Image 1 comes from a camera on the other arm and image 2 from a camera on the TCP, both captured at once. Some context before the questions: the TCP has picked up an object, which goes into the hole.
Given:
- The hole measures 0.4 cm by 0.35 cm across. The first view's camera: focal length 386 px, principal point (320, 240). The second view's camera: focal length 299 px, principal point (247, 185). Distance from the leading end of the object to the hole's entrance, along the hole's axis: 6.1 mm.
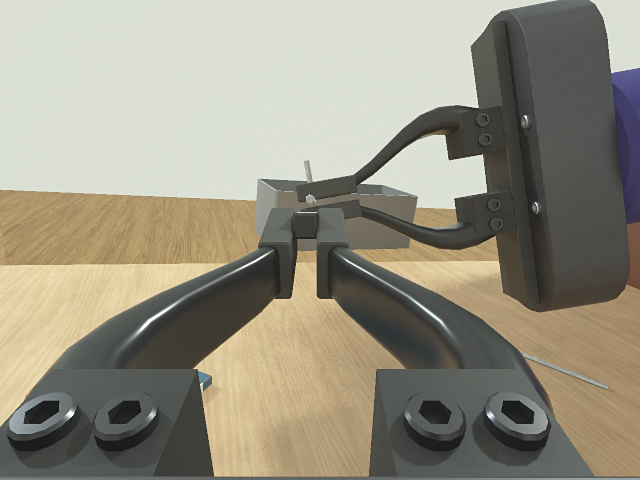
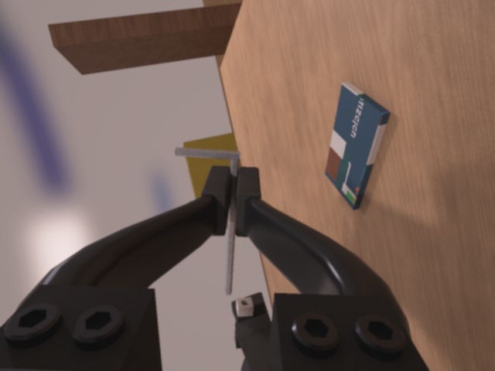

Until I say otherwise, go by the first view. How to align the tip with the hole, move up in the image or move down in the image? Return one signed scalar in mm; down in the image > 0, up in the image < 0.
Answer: 7.7
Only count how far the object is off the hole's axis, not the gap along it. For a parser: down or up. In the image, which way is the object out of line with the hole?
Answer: up
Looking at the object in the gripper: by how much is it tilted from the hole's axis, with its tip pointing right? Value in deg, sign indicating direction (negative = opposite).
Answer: -0.3
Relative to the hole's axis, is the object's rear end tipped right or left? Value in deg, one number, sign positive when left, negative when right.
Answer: -0.3
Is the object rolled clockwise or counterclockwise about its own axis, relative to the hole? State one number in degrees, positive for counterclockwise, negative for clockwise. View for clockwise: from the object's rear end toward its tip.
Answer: -9.9
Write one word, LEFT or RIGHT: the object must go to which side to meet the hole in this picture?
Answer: LEFT
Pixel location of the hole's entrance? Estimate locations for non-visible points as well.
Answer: (307, 223)
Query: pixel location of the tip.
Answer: (310, 199)
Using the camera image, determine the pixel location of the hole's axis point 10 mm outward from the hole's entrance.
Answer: (308, 222)
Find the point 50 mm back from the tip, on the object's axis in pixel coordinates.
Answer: (313, 203)
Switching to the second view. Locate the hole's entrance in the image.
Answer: (244, 302)
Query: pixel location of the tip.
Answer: (228, 293)
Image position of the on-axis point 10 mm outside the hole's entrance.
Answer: (246, 283)
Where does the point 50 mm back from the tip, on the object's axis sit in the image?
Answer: (234, 183)
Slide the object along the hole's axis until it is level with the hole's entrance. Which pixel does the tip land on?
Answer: (227, 304)
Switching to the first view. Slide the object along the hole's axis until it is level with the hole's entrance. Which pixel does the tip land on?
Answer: (309, 198)
